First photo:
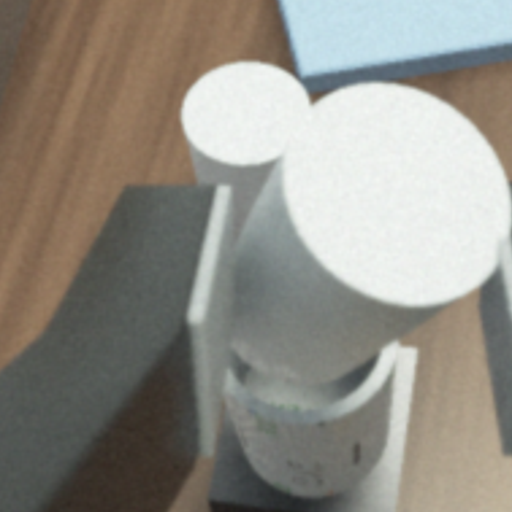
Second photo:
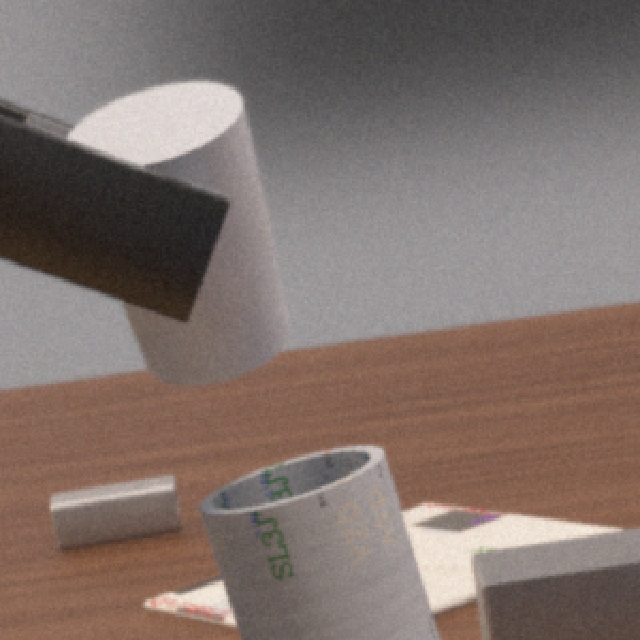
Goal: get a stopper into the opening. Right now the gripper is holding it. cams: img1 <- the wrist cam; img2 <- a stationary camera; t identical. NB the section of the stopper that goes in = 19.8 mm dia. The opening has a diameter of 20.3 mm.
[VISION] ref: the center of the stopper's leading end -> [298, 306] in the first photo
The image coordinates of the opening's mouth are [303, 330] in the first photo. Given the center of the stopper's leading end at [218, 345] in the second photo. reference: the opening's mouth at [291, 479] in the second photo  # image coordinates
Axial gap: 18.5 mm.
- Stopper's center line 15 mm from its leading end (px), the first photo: [344, 254]
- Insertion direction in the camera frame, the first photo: [0.00, 0.39, 0.92]
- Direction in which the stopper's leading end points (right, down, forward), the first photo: [-0.34, 0.38, 0.86]
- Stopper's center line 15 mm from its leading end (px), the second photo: [186, 236]
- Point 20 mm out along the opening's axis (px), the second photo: [243, 324]
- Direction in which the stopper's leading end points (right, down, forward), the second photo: [0.24, 0.82, 0.52]
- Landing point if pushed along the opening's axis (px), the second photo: [262, 489]
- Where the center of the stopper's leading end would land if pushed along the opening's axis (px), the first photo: [305, 358]
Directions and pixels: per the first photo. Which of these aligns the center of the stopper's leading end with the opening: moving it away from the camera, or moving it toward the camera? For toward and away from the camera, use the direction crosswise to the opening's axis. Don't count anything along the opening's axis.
Away
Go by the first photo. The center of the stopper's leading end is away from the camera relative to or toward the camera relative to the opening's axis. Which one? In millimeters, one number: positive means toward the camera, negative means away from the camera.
4
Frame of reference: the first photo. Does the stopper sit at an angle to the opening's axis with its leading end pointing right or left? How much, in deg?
20 degrees left
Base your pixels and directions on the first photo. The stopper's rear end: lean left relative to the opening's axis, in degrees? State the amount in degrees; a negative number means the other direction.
-20
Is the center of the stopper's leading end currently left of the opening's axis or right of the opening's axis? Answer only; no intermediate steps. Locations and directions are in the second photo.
Left
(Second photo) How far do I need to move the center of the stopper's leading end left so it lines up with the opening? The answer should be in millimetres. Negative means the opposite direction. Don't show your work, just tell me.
-4
